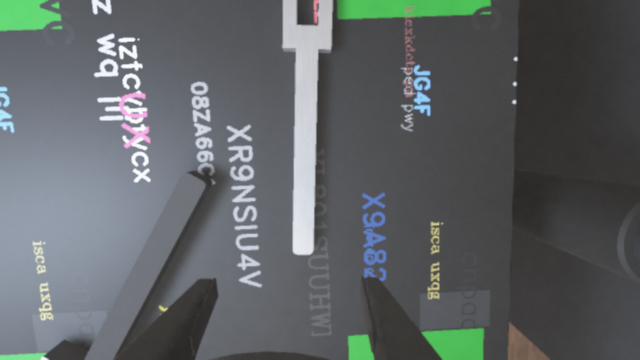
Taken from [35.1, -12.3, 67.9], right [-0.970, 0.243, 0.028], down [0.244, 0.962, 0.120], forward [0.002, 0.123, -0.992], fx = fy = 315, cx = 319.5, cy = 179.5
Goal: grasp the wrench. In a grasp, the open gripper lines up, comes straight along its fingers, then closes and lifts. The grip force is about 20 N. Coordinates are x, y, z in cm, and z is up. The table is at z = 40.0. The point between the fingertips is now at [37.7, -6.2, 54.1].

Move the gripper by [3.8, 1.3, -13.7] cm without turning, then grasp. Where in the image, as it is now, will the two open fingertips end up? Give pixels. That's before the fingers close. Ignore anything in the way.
[225, 240] and [299, 240]

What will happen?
A finger hits the wrench on the way in.

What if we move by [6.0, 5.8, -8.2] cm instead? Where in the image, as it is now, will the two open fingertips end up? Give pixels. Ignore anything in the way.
[194, 328] and [283, 327]

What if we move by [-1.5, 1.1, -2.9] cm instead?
[265, 273] and [383, 272]

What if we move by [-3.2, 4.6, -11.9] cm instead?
[311, 264] and [387, 263]

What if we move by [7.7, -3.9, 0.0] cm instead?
[22, 248] and [172, 247]

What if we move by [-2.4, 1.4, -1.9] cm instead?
[281, 282] and [405, 281]

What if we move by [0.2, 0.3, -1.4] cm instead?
[224, 281] and [354, 279]

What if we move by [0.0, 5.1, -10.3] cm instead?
[273, 287] and [354, 286]

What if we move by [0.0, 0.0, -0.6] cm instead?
[221, 280] and [358, 279]
